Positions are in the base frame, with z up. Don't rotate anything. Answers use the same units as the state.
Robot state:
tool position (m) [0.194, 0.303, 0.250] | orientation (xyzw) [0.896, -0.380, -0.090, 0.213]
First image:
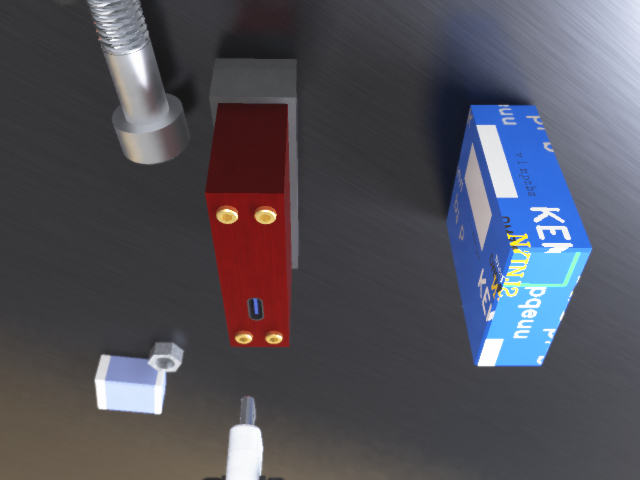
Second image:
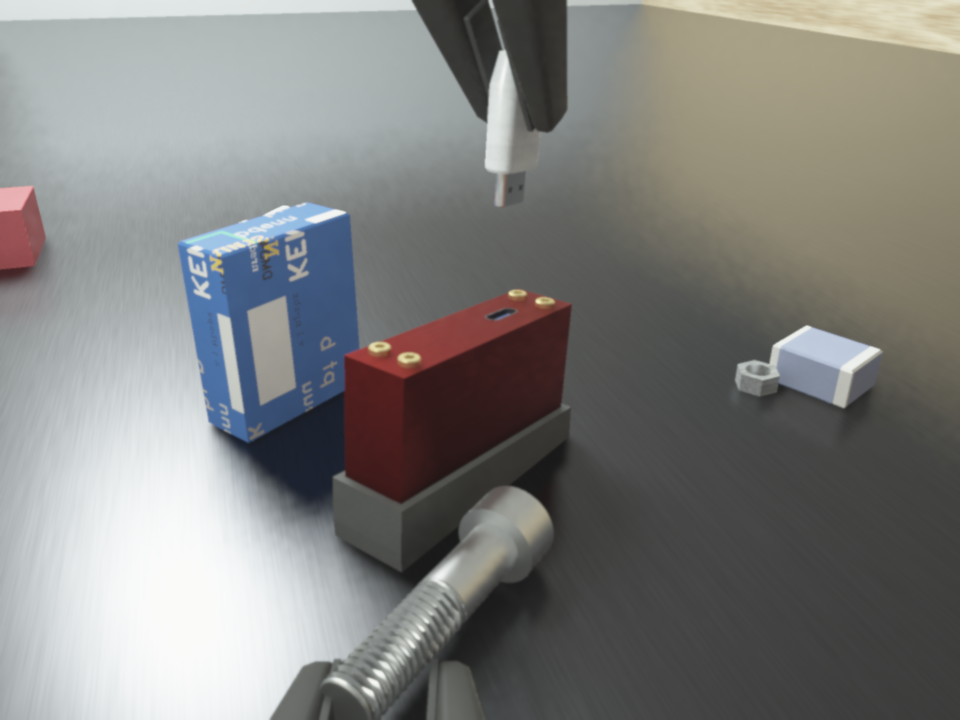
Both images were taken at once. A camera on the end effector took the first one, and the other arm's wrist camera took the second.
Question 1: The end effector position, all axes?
[0.194, 0.303, 0.250]

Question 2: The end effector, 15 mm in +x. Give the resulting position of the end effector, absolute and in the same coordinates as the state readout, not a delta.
[0.209, 0.303, 0.250]
